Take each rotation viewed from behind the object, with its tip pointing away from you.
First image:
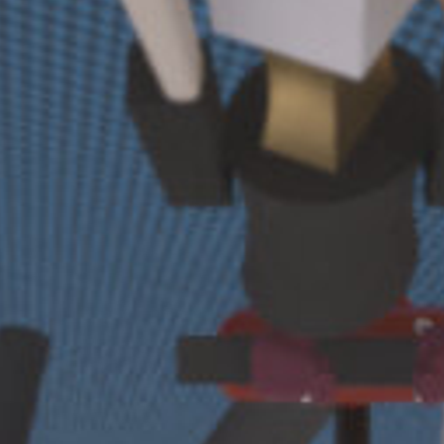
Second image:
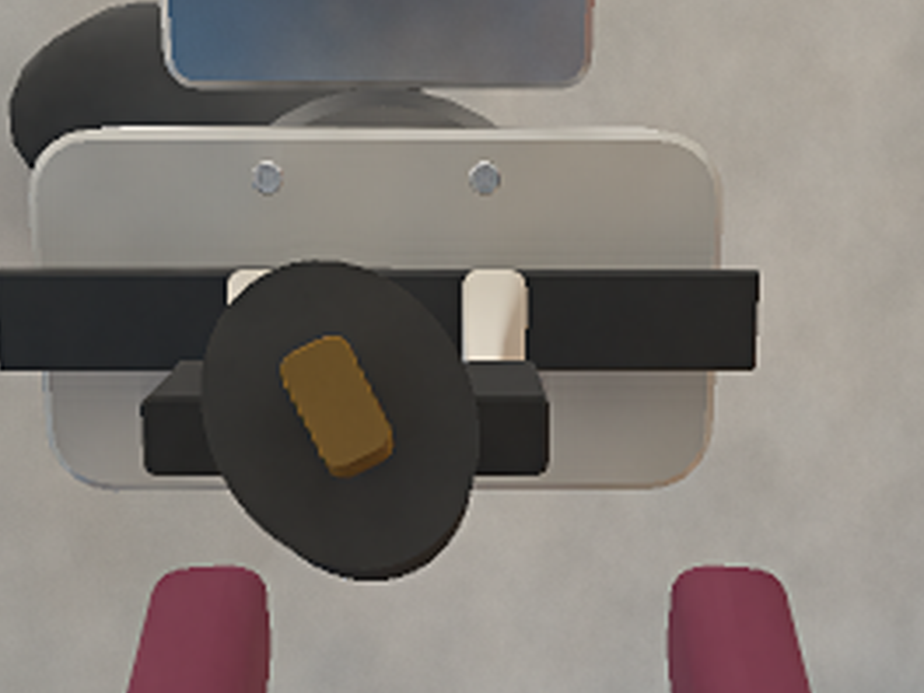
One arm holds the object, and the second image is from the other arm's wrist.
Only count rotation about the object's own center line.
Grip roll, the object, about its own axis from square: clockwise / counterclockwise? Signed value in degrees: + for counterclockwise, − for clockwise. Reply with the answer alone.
-26.5
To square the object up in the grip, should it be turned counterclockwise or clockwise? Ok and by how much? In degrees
counterclockwise, 26.5 degrees
